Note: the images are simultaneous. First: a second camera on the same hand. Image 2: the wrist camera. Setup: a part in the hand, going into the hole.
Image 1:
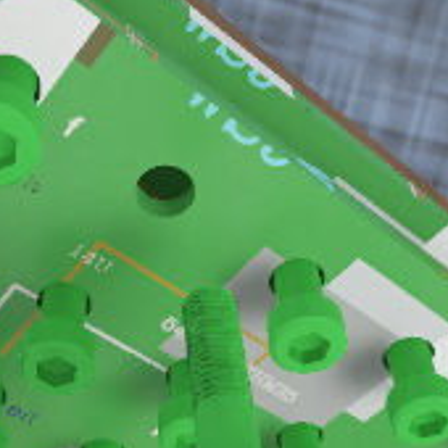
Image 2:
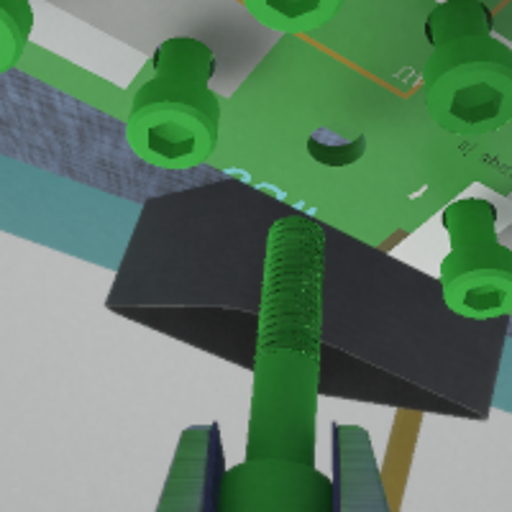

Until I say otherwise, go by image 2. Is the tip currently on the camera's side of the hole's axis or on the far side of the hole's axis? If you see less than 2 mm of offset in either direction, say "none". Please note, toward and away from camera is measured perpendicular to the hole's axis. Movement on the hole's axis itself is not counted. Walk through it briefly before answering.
Image 2: tip at (296, 234), hole at (336, 145)
Image 1: tip at (208, 305), hole at (165, 192)
Let g be the gap along the axis, d the offset away from image 2's camera, and s the offset to the right in image 2
s ≈ -6.2 mm
In image 2 it looks 12.2 mm out along the axis: 0.68 g + 0.73 d + 0.02 s = 12.2
In image 1 it looks 15.9 mm out along the axis: 0.54 g - 0.84 d - 0.02 s = 15.9
Solving: g = 22.7 mm, d = -4.2 mm
Answer: camera's side
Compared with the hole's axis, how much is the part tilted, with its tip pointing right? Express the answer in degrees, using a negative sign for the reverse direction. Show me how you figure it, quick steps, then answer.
Tip at (296, 234)
30 mm back along its center line: (282, 431)
If it were straight, that would be at (294, 432)
The difference has a component of 12.8 px left
At about 8.77 px/mm, that's 12.8 / 8.77 = 1.5 mm
Its back end leans asin(1.5 / 30) = 3° that way, so its tip points right
Answer: 3
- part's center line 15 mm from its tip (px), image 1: (219, 378)
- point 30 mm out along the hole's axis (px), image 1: (166, 315)
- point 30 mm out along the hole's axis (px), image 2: (342, 294)
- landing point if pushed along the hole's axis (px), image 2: (297, 126)
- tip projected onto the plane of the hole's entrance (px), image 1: (203, 215)
